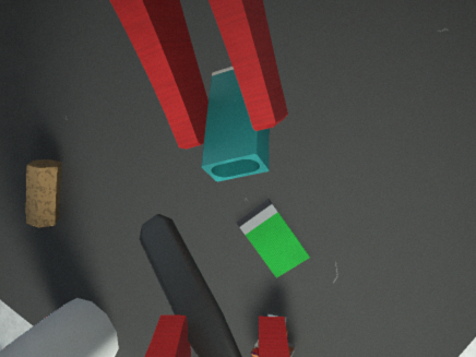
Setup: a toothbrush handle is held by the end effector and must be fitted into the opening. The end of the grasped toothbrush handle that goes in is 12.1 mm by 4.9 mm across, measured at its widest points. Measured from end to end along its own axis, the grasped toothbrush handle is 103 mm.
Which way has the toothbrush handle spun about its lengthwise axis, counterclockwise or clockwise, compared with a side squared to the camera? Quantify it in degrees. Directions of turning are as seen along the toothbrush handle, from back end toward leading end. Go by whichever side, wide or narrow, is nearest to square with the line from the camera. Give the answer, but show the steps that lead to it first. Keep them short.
Across its leading end, its midline runs from [142, 227] to [160, 214]
Square to the camera, that would run from [141, 226] to [161, 216]
So it's rolled about 13° counterclockwise
So: Counterclockwise, 13°

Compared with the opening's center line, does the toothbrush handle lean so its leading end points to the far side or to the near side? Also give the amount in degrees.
Far side, 17°

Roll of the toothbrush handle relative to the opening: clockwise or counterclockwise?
Clockwise

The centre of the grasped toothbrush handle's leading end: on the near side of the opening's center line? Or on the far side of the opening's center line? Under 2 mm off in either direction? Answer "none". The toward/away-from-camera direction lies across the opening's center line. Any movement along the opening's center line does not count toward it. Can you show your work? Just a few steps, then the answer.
Leading end at [151, 221], opening at [235, 168]
Gap along the axis ≈ 10.3 mm
Pushed straight in, it lands at [155, 192]
Its miss has a component of 30.4 px to the far side
Scale that way ≈ 1.63 px/mm
Offset = 30.4 / 1.63 = 18.7 mm
So: Far side

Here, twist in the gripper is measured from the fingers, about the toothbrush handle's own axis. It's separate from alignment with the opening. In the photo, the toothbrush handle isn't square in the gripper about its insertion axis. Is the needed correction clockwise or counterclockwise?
Clockwise

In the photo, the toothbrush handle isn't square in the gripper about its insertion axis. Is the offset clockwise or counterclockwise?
Counterclockwise

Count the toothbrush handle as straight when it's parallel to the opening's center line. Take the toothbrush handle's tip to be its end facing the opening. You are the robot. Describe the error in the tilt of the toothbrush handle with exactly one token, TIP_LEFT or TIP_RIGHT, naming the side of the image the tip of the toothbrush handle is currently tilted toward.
TIP_LEFT

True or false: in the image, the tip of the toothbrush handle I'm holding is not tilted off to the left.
False
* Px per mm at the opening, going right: 3.5
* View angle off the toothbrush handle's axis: 52°
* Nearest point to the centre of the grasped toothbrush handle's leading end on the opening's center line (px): [233, 200]
